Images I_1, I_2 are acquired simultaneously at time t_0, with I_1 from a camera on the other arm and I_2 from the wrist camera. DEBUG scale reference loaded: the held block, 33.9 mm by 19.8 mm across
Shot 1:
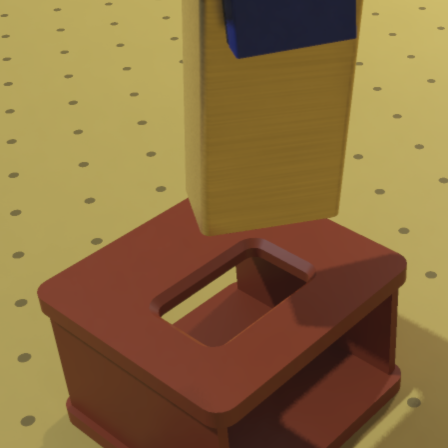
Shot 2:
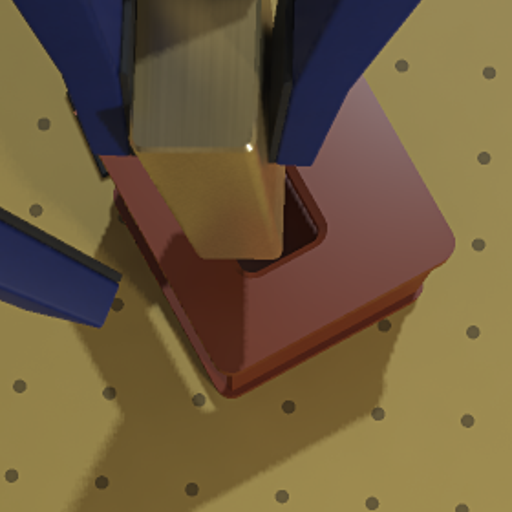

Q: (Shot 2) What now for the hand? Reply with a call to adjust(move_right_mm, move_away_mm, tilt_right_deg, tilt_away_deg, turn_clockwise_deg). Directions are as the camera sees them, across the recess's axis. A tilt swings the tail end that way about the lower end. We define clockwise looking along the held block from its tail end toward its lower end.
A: adjust(2.4, 8.0, 6, 4, -31)
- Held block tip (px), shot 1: (262, 202)
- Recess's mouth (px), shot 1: (234, 288)
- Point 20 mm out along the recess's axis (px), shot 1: (229, 225)
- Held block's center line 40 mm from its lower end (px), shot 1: (268, 58)
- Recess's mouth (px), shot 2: (250, 192)
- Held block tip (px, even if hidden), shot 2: (241, 185)
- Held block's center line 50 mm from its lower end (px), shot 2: (214, 101)
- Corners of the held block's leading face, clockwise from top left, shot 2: (203, 114), (284, 114), (279, 257), (198, 256)
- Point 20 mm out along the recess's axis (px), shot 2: (252, 162)
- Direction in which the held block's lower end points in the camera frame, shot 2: [0.10, 0.01, 1.00]
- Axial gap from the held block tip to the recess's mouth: 26.7 mm
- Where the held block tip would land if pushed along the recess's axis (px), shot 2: (240, 222)
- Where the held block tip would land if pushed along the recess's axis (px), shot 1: (267, 287)
